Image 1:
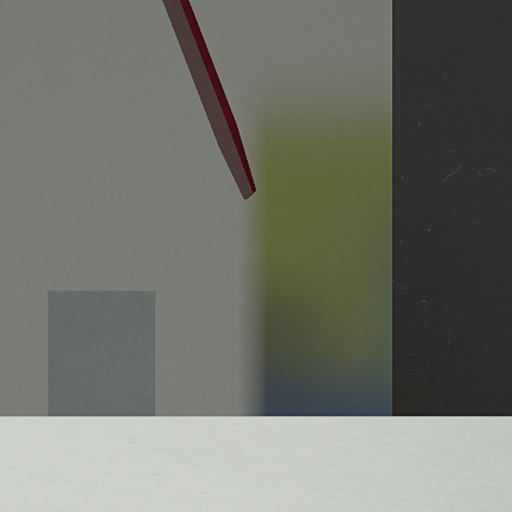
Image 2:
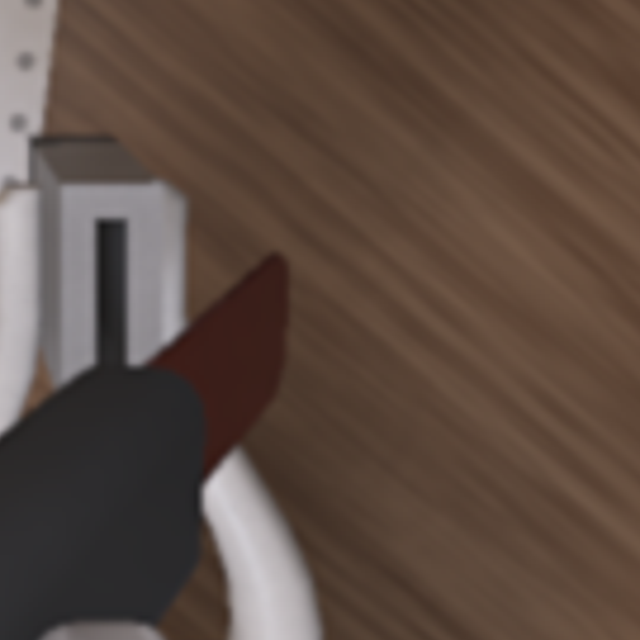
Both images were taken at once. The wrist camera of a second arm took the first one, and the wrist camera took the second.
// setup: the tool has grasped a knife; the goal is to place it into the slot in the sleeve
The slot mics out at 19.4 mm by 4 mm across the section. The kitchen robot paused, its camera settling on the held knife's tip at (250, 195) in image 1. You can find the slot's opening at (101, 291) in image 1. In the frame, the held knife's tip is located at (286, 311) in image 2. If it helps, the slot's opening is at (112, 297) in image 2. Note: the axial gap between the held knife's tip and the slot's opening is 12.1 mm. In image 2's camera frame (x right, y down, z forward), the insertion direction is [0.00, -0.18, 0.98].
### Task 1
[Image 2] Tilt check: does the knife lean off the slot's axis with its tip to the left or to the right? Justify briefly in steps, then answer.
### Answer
Tip at (286, 311)
50 mm back along its center line: (194, 410)
If it were straight, that would be at (402, 423)
The difference has a component of 200.1 px to the left
At about 11.04 px/mm, that's 200.1 / 11.04 = 18.1 mm
Its back end leans asin(18.1 / 50) = 21° that way, so its tip points to the right
Answer: Right
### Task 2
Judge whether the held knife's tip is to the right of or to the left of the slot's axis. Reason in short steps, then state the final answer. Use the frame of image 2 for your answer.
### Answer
Tip at (286, 311), slot at (112, 297)
Gap along the axis ≈ 12.1 mm
Pushed straight in, it lands at (265, 291)
Its miss has a component of 153.5 px to the right
Scale that way ≈ 8.2 px/mm
Offset = 153.5 / 8.2 = 18.7 mm
Answer: Right
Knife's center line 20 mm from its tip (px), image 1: (192, 47)
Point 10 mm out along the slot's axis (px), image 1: (101, 212)
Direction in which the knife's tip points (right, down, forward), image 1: [0.36, 0.93, 0.02]
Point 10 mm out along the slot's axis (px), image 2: (122, 313)
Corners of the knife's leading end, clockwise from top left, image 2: (285, 266), (290, 266), (286, 356), (282, 356)
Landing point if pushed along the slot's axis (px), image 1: (249, 291)
